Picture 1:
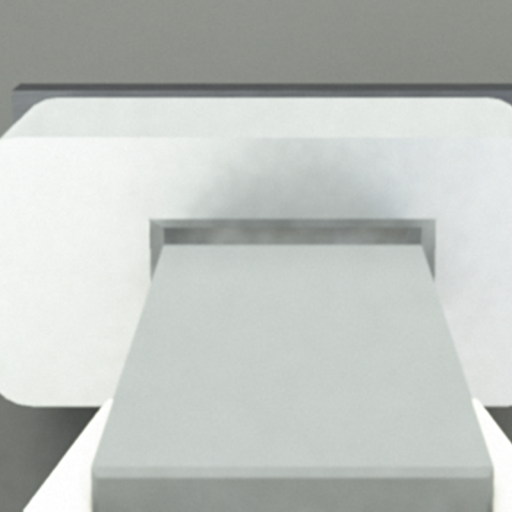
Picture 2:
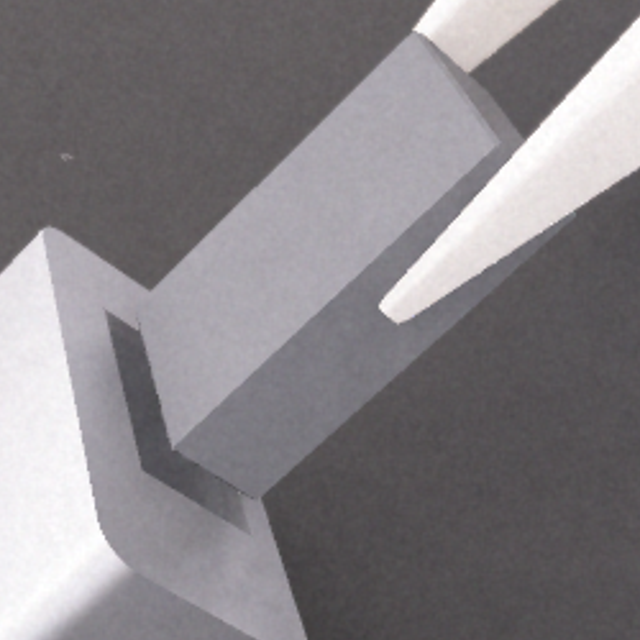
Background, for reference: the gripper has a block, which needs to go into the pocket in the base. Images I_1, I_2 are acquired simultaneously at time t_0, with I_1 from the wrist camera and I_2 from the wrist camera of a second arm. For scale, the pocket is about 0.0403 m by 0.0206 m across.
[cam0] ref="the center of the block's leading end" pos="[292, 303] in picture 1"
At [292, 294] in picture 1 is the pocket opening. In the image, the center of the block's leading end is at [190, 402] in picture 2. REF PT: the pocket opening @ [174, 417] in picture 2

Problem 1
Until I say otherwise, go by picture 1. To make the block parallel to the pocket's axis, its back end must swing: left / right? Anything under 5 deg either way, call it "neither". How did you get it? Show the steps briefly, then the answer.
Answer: Tip at [292, 303]
50 mm back along its center line: [292, 463]
If it were straight, that would be at [292, 463]
The difference has a component of 0.0 px left
At about 8.88 px/mm, that's 0.0 / 8.88 = 0.0 mm
Its back end leans asin(0.0 / 50) = 0° that way
So: neither
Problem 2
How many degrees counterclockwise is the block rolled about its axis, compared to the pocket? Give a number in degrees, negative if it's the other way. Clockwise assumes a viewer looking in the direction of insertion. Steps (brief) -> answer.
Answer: Across its tip, its midline runs from [170, 303] to [414, 303]
Matched to the pocket, that would run from [170, 303] to [414, 303]
So it's rolled about 0°
So: 0
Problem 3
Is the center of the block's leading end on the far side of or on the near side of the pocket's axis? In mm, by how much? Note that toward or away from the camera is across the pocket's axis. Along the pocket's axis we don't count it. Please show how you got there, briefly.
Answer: Picture 1: tip at [292, 303], pocket at [292, 294]
Picture 2: tip at [190, 402], pocket at [174, 417]
Let g be the gap along the axis, d the offset away from picture 1's camera, and s the offset to the right in picture 1
s ≈ 0.0 mm
In picture 1 it looks 1.4 mm out along the axis: 0.35 g + 0.94 d = 1.4
In picture 2 it looks 3.7 mm out along the axis: 0.93 g + 0.21 d + 0.3 s = 3.7
Solving: g = 4.0 mm, d = 0.0 mm
So: 0.0 mm
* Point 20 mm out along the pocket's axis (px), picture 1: [292, 344]
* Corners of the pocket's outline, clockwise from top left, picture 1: [162, 231], [423, 231], [420, 356], [165, 356]
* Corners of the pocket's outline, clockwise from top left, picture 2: [113, 320], [195, 374], [240, 523], [149, 467]
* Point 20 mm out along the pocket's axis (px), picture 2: [255, 340]
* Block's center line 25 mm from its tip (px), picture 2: [293, 305]
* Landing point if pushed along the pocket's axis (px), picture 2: [174, 417]
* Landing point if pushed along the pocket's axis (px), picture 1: [292, 294]
